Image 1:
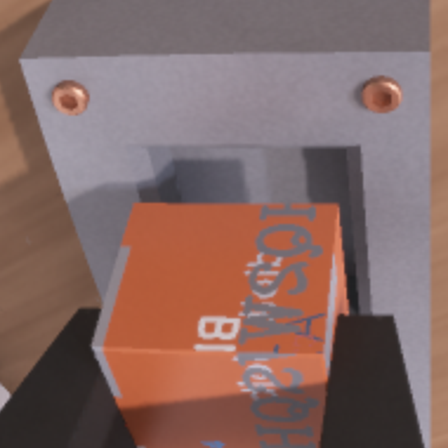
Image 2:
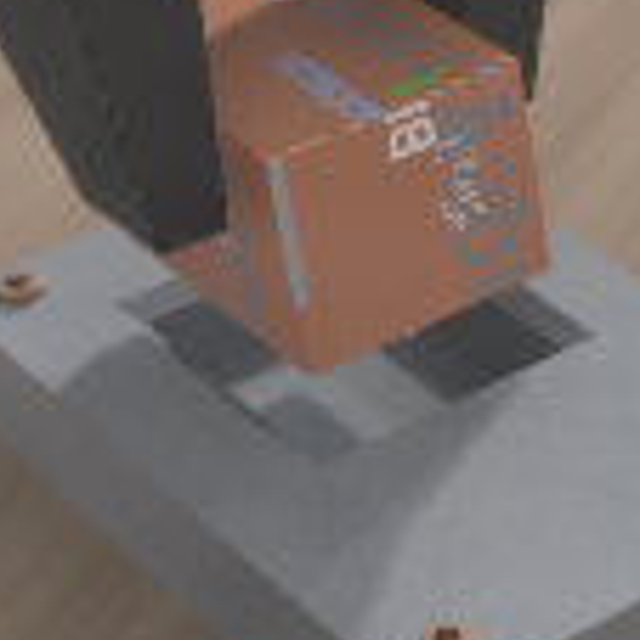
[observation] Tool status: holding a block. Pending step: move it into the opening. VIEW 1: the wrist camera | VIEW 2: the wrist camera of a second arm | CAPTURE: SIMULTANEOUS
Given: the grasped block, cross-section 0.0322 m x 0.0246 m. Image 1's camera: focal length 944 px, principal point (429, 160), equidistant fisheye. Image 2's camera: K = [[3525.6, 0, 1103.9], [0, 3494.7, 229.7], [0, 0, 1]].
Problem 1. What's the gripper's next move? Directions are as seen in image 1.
It's lined up and straight, so guide it straight in.
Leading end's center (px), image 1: (252, 291)
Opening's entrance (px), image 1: (258, 249)
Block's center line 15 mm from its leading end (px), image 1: (236, 387)
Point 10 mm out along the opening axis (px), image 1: (249, 307)
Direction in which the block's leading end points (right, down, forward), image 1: [0.00, -0.67, 0.75]
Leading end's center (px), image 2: (339, 256)
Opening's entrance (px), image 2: (350, 320)
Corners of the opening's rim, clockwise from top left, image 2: (140, 305), (376, 204), (566, 335), (321, 449)
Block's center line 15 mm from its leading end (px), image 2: (311, 113)
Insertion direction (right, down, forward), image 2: [0.05, 0.85, 0.52]
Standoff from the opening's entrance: 7 mm
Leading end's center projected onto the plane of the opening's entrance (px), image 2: (352, 321)
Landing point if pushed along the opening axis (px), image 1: (258, 251)
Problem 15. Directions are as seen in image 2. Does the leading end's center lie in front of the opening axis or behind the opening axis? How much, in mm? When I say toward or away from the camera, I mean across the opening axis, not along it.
0 mm
